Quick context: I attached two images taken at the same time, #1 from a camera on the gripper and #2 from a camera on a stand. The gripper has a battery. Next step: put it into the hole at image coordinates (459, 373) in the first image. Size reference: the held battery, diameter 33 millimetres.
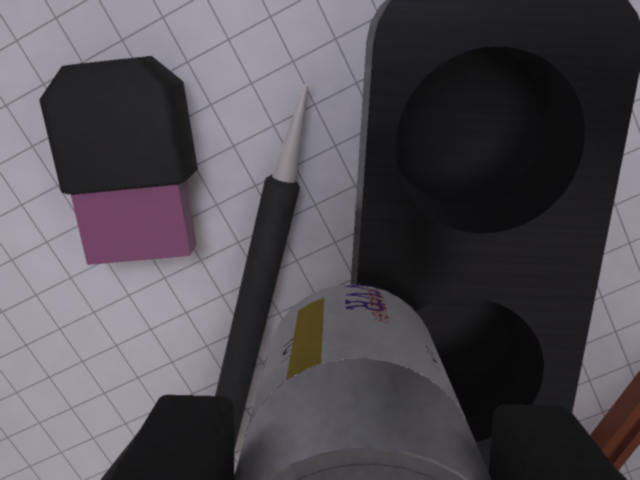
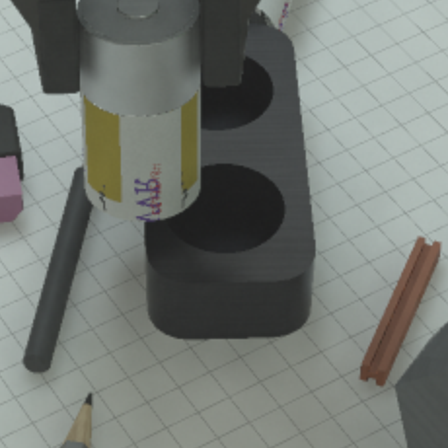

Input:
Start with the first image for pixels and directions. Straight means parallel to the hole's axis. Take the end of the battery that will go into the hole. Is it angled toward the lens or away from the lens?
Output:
Away from the lens
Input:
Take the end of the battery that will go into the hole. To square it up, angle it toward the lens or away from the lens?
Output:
Toward the lens
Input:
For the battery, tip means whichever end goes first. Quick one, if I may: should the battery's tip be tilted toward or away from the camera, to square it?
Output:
Toward
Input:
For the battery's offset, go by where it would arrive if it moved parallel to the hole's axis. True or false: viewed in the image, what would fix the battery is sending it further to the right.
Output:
True
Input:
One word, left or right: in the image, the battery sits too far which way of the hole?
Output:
left
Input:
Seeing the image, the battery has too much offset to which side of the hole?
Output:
The left
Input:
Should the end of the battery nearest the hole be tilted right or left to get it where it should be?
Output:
right
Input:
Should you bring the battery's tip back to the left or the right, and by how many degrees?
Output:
The right, 2°
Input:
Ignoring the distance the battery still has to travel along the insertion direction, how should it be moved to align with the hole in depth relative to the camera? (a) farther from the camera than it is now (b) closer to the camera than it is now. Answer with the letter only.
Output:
a
